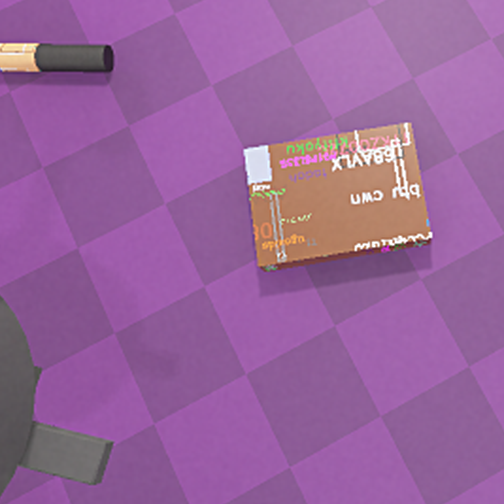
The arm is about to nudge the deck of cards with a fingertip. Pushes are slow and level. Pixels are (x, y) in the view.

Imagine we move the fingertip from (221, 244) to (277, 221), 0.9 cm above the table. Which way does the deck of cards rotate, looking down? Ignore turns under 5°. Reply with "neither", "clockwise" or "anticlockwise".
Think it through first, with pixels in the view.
In the view, it goes mostly right.
The center of mass is at (338, 197).
The push's line passes through the center of mass.
Pushing right, through the center of mass, slides it with almost no turn.
Answer: neither
